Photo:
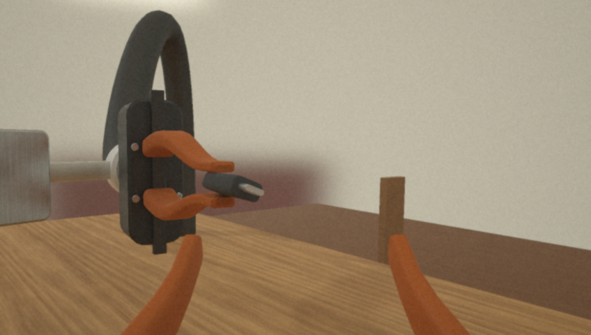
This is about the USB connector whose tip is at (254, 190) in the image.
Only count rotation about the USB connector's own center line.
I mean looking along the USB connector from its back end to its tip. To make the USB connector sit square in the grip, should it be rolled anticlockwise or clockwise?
clockwise
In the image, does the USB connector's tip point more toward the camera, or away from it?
toward
